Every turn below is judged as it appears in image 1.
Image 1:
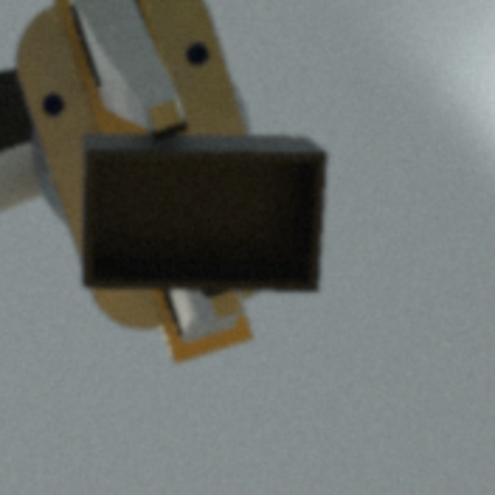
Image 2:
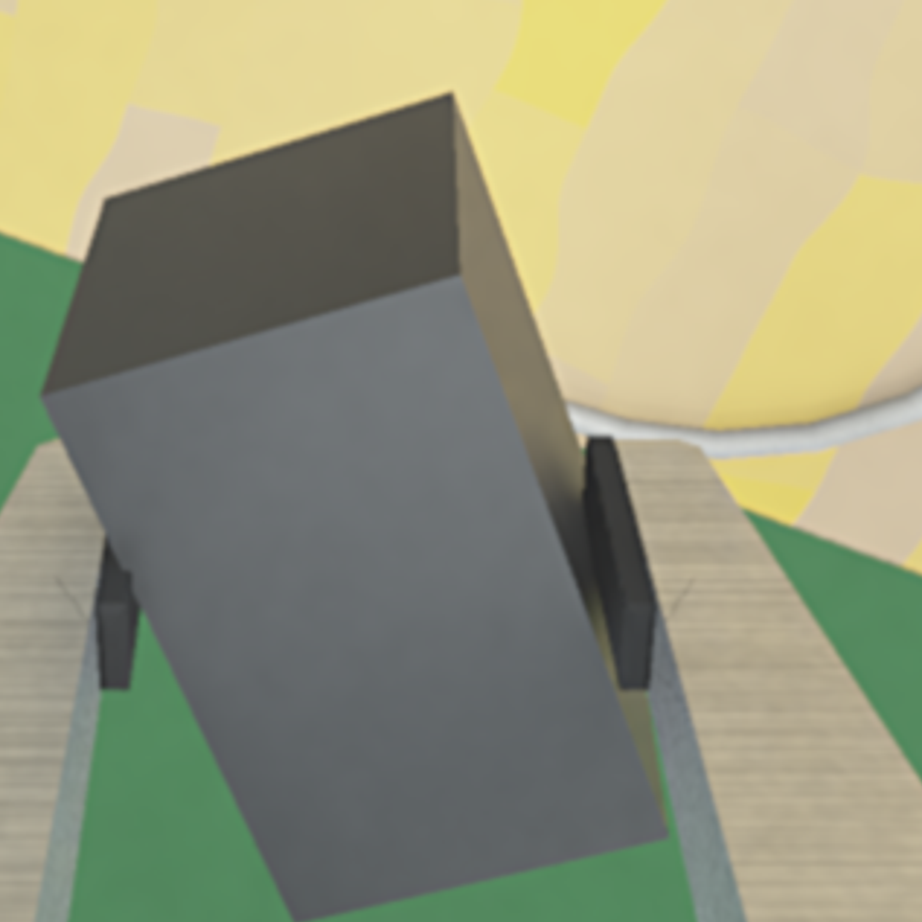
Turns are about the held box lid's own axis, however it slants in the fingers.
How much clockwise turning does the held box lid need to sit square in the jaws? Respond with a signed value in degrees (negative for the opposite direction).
-20
